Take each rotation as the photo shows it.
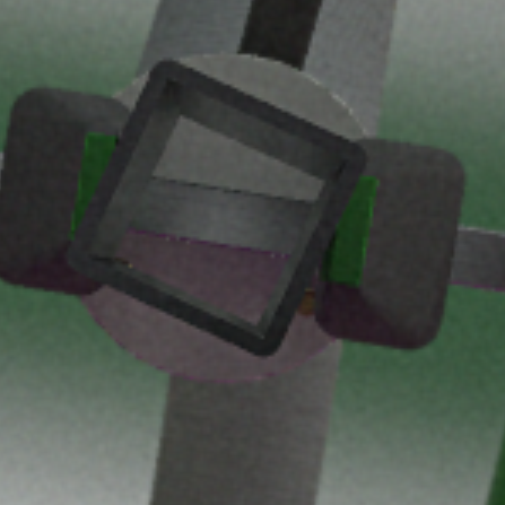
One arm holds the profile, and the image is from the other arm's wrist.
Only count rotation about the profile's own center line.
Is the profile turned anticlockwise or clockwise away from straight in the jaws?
Clockwise

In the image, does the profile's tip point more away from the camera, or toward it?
Toward

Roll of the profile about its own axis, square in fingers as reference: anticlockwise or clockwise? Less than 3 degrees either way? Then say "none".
Clockwise
